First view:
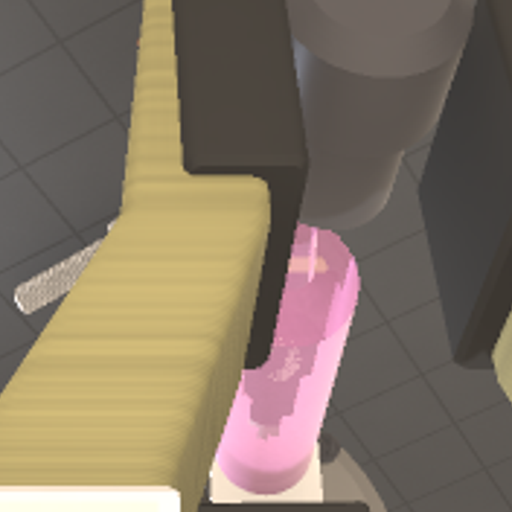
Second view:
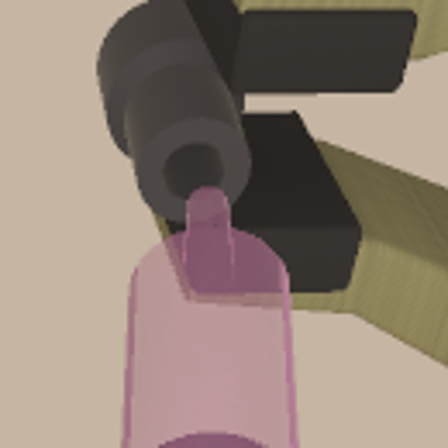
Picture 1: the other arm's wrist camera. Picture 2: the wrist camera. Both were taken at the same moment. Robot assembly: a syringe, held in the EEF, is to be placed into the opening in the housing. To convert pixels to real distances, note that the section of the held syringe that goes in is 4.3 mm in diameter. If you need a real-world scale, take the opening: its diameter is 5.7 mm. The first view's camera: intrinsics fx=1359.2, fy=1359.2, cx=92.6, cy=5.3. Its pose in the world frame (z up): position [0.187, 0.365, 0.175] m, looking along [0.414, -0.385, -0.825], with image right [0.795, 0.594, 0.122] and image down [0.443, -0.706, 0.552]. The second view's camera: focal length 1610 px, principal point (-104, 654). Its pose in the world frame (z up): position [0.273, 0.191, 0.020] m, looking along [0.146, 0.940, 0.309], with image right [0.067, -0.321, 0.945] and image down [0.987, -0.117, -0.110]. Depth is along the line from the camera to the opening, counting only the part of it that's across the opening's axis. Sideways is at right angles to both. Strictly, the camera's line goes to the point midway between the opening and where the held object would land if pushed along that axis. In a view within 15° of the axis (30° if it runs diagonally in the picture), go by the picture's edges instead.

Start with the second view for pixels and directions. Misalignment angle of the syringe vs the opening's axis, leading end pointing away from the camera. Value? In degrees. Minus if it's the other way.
-1

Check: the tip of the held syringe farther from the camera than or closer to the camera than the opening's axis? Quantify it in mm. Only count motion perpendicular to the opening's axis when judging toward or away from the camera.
1 mm closer

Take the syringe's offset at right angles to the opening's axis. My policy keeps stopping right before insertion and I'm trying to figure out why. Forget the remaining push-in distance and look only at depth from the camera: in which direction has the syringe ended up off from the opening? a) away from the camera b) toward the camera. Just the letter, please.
b

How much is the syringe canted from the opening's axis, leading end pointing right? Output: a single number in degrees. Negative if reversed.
8
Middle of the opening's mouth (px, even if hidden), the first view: (326, 174)
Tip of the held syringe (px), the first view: (297, 225)
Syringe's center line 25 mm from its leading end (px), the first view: (282, 322)
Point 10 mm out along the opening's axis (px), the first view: (309, 236)
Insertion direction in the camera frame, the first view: [0.01, -0.63, -0.77]
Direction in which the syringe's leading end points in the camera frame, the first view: [-0.07, -0.53, -0.85]
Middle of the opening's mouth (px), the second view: (193, 171)
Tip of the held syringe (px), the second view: (207, 204)
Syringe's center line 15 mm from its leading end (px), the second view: (208, 310)
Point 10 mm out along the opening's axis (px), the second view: (209, 228)
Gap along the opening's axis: 8 mm
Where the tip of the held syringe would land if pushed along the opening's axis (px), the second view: (194, 158)
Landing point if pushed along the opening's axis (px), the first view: (310, 173)

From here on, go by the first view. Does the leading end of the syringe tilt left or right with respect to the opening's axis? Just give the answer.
Left
